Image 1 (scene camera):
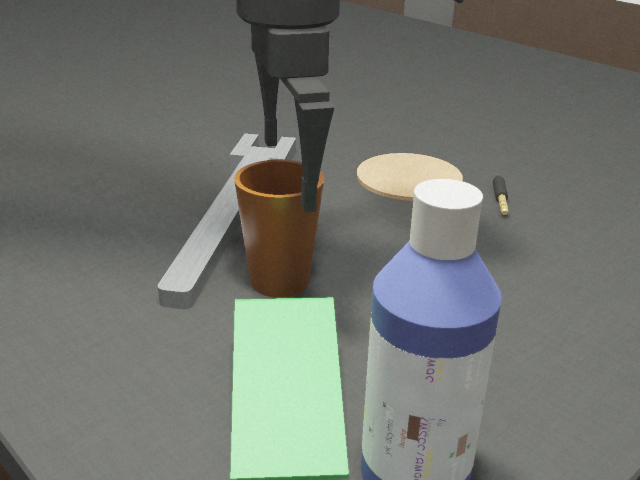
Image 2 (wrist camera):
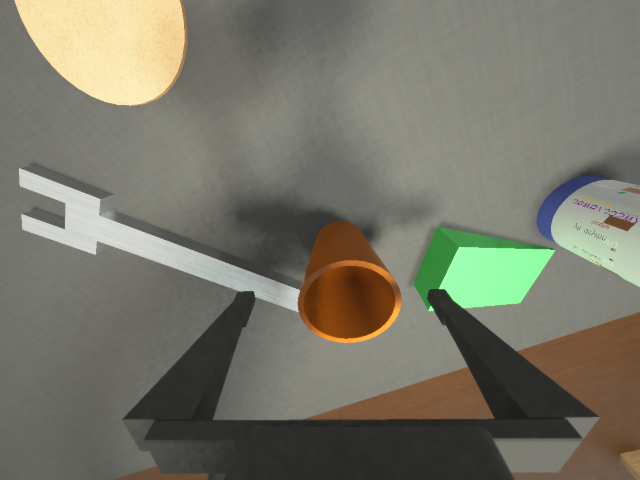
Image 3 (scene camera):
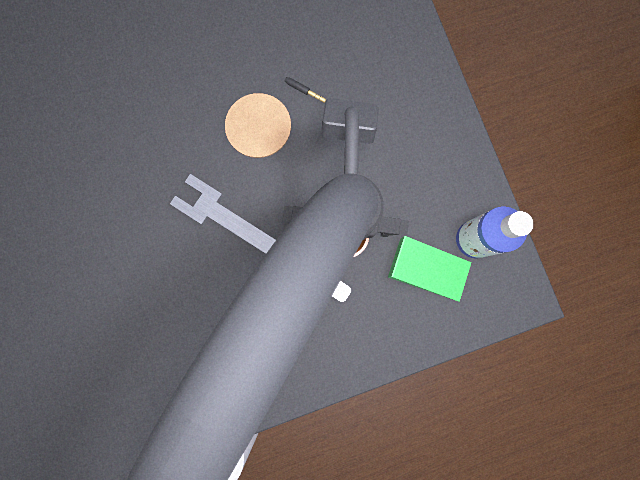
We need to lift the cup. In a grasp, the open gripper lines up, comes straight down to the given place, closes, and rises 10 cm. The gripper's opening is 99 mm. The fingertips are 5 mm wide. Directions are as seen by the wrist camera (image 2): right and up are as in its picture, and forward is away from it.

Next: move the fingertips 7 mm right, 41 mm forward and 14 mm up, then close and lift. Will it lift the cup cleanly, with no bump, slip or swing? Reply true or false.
true
